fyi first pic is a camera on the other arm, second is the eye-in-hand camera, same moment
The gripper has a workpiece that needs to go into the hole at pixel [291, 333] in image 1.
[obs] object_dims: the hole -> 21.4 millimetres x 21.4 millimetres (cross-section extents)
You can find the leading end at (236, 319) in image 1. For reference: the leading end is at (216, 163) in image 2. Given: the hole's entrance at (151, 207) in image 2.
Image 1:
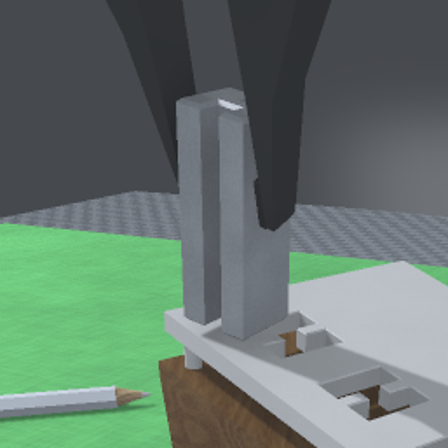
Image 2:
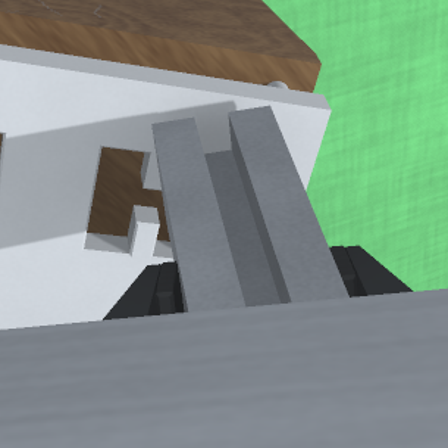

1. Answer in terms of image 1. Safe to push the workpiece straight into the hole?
No. Twist the workpiece 19 degrees clockwise, as seen from its back end. Shift the workpiece 15.0 mm right. Then slide it straight in.
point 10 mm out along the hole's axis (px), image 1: (292, 301)
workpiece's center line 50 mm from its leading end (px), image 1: (236, 140)
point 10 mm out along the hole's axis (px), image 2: (157, 238)
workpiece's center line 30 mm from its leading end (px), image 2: (244, 263)
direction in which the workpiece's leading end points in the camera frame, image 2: [-0.15, -0.59, 0.79]
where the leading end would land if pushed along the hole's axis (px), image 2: (213, 155)
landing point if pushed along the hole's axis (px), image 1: (236, 329)
